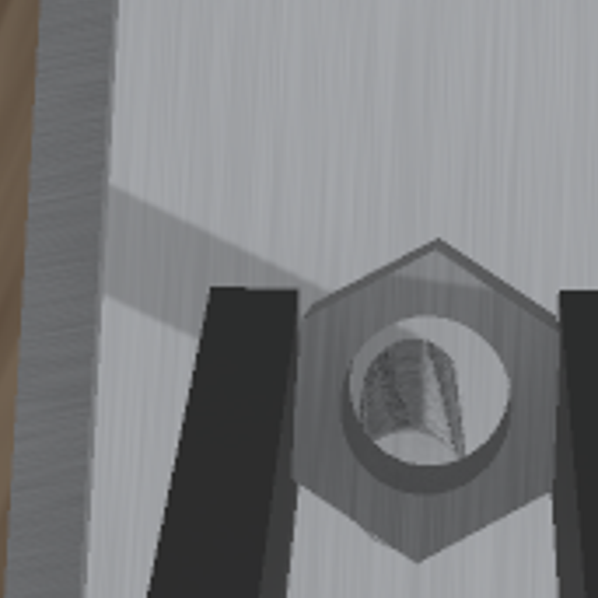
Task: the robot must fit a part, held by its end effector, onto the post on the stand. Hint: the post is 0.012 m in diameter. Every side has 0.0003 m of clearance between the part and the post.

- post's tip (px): [406, 489]
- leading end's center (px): [430, 381]
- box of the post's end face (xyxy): [347, 428, 465, 550]
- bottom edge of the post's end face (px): [406, 550]
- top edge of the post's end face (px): [407, 428]
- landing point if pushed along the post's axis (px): [431, 300]
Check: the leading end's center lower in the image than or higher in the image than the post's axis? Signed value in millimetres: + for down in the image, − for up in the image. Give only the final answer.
-17.9
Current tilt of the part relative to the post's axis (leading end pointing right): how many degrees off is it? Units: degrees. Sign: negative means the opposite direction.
+1
